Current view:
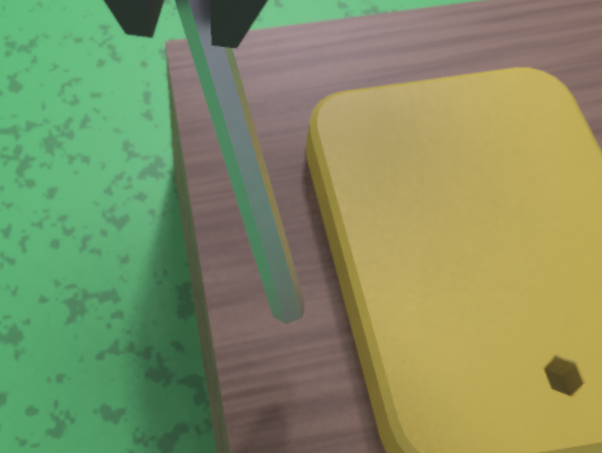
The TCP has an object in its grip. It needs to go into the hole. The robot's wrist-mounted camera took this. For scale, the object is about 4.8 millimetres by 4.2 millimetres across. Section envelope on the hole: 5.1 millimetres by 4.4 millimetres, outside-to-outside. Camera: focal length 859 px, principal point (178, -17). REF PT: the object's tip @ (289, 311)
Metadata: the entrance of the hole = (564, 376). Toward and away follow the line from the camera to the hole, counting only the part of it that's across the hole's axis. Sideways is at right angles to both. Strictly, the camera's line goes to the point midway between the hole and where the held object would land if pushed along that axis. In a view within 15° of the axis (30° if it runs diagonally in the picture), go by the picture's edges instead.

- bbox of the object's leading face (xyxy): [273, 298, 305, 324]
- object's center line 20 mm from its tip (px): (256, 200)
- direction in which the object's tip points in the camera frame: [0.26, 0.87, 0.43]
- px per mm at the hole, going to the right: 8.8
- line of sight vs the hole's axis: 25°
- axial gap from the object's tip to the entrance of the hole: 3.6 mm
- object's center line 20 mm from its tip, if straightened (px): (301, 252)
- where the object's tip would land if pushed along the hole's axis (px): (287, 320)
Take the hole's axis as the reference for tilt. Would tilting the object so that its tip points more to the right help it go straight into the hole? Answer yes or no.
no
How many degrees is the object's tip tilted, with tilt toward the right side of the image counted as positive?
26°
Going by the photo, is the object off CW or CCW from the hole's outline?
It's off 20° CW.
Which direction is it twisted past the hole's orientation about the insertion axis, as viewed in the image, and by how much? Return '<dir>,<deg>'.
clockwise,20
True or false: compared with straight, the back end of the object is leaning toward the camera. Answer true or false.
false
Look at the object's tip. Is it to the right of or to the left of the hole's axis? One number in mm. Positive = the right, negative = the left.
-33.0
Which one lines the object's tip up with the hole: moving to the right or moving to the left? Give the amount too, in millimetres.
right, 33.0 mm
